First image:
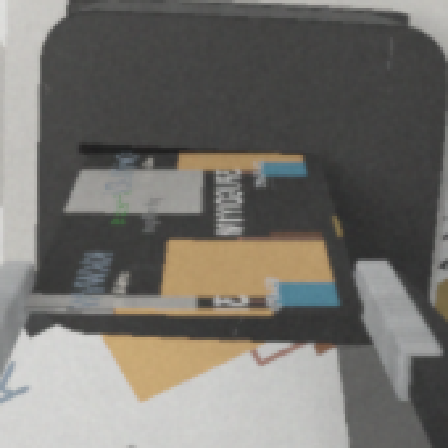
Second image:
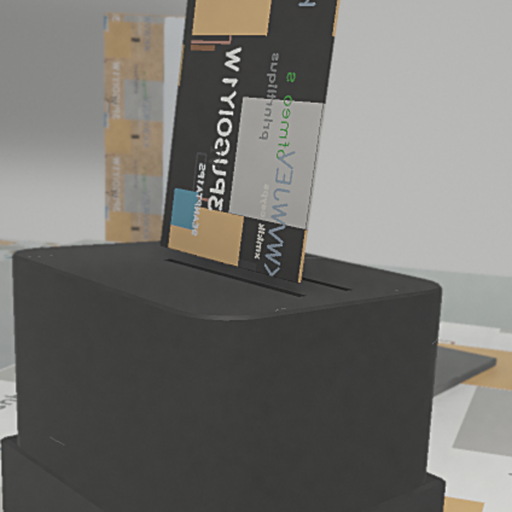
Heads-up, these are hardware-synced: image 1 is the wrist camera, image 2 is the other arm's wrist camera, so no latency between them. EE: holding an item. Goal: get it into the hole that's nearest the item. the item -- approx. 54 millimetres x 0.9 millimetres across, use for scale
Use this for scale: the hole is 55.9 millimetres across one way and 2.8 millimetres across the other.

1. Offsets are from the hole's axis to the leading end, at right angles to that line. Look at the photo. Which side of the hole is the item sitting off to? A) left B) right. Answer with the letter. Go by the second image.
A
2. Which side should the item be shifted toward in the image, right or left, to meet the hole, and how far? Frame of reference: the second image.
Right, 1.2 mm
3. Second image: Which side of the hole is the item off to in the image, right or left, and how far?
Left, 1.2 mm
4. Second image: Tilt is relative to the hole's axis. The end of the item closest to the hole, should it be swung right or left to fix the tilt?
It should be swung right.
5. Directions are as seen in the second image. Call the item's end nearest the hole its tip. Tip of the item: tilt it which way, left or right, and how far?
5° to the right
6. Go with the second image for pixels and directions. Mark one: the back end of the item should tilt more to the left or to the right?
left
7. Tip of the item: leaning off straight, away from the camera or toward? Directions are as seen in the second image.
Toward
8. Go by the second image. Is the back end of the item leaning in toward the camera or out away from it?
away
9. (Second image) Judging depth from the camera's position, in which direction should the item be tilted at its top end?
Toward the camera's position
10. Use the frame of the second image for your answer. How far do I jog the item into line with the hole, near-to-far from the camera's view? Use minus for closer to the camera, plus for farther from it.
-1.2 mm
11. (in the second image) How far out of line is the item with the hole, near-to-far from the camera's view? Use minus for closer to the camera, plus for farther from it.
+1.2 mm
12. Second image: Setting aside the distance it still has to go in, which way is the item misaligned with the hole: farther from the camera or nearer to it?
Farther
